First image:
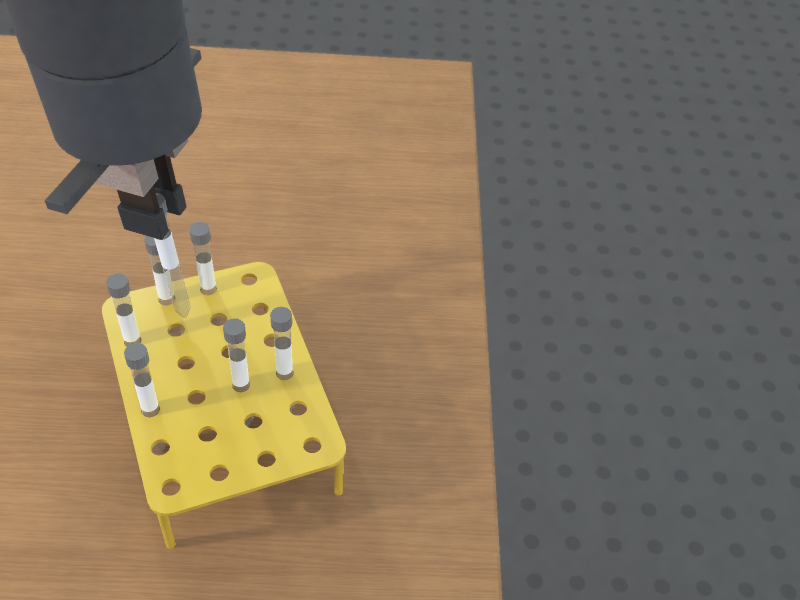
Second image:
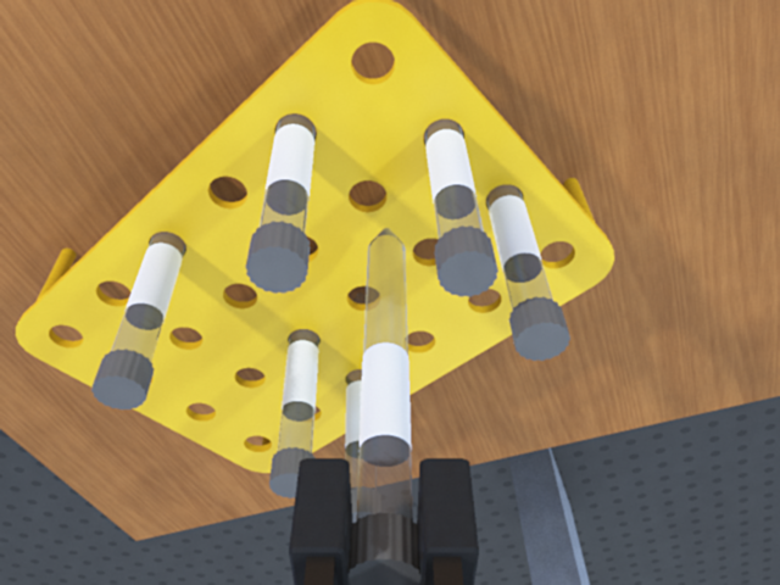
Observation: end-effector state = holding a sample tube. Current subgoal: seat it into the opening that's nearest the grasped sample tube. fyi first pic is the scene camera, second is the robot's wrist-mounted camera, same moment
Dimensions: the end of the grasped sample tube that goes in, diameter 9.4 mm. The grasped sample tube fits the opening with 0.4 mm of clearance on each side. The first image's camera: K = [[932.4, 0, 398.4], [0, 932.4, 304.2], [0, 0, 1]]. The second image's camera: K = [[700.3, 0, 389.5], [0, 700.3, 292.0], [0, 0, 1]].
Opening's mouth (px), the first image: [176, 330]
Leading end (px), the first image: [185, 316]
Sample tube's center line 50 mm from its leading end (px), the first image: [169, 259]
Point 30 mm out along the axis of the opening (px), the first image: [169, 297]
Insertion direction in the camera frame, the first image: [-0.05, 0.65, 0.75]
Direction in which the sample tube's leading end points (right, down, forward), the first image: [0.00, 0.64, 0.76]
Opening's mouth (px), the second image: [367, 196]
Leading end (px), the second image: [386, 231]
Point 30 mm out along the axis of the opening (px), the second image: [368, 269]
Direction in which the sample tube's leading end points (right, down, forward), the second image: [0.00, -0.64, 0.77]
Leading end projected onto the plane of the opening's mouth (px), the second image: [385, 210]
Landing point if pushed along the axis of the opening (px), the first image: [186, 326]

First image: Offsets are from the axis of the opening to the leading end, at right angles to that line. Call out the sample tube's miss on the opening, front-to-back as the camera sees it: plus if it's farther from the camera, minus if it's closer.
+1 mm

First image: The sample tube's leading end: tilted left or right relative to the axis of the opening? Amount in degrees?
Right, 3°

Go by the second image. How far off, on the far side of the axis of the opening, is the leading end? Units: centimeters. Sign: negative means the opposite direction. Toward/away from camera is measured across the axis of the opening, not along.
0.5

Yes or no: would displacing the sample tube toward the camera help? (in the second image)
Yes

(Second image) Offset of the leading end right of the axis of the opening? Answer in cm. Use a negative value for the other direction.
0.5

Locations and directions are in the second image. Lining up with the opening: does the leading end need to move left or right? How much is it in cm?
Left, 0.5 cm
